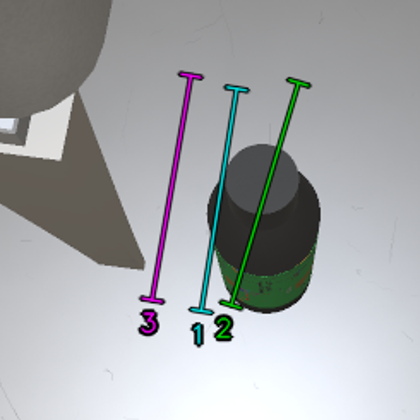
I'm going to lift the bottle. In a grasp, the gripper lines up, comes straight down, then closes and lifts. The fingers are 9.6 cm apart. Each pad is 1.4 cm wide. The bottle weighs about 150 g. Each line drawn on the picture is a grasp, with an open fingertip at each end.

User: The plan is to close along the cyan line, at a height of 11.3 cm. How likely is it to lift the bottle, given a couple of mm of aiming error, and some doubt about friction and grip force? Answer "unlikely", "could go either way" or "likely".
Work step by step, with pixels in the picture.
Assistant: Open fingertips: (201, 310) and (236, 88)
Way in: clear.
The fingers overlap it by 2.4 cm from their tips.
They only catch its edge, so the first finger pushes it aside.
Answer: unlikely
